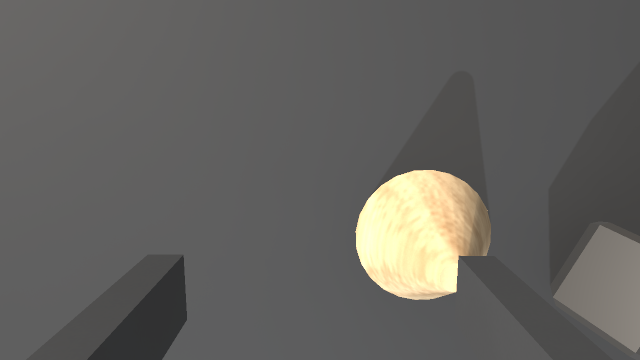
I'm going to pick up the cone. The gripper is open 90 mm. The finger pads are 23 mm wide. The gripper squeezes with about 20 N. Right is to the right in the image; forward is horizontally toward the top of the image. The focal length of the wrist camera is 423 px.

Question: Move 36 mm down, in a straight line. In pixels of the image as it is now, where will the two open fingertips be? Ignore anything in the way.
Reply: (213, 249) and (428, 250)

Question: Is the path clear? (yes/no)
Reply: no
